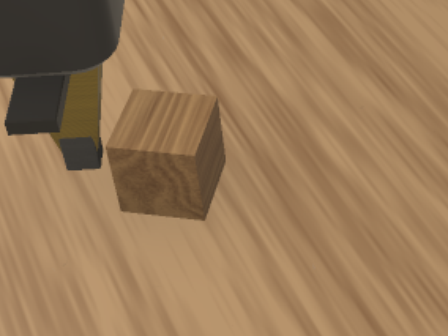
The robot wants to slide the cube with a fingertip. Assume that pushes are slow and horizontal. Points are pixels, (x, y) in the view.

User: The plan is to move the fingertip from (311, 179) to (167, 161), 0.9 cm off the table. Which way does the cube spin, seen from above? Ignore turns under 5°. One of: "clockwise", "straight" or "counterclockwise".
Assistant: counterclockwise
